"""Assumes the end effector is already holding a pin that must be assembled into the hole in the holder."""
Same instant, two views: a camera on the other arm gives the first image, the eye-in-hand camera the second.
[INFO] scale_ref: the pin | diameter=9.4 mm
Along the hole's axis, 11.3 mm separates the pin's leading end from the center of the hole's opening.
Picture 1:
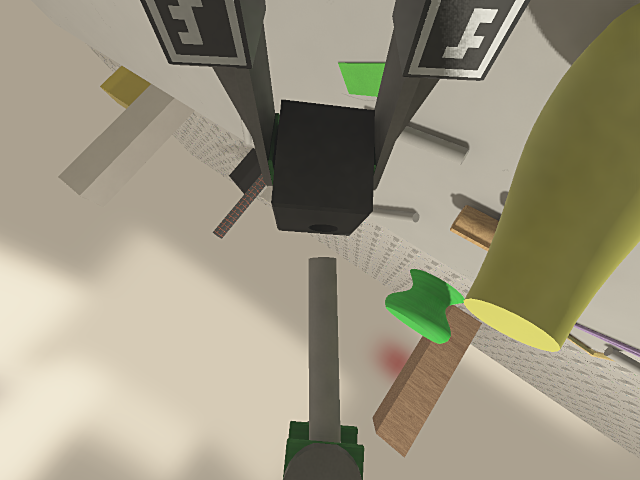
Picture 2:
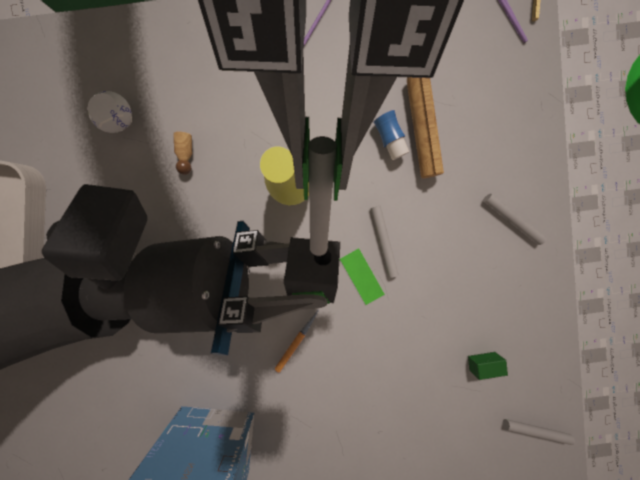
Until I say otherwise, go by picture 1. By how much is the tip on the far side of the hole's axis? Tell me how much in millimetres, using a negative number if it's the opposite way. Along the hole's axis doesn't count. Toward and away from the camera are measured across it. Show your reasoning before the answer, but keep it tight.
Picture 1: tip at (322, 259), hole at (323, 228)
Picture 2: tip at (318, 247), hole at (323, 257)
Let g be the gap along the axis, d the offset away from picture 1's camera, and s the offset to the right in picture 1
s ≈ 0.2 mm
In picture 1 it looks 10.3 mm out along the axis: 0.97 g + 0.24 d = 10.3
In picture 2 it looks -2.8 mm across the axis (right is positive): 1.0 d - 0.08 s = -2.8
Solving: g = 11.3 mm, d = -2.8 mm
Answer: -2.8

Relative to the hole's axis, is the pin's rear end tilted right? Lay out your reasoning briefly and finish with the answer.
Tip at (322, 259)
50 mm back along its center line: (324, 425)
If it were straight, that would be at (313, 425)
The difference has a component of 11.6 px right
At about 3.36 px/mm, that's 11.6 / 3.36 = 3.5 mm
Its rear end leans asin(3.5 / 50) = 4° that way, so its tip points left
Answer: yes
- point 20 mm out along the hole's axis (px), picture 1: (320, 285)
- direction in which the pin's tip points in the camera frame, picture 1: [-0.01, -0.98, 0.20]
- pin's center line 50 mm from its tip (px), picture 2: (321, 181)
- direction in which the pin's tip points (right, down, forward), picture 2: [-0.02, 0.54, 0.84]
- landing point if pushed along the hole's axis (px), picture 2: (318, 256)
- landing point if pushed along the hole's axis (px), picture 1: (324, 226)
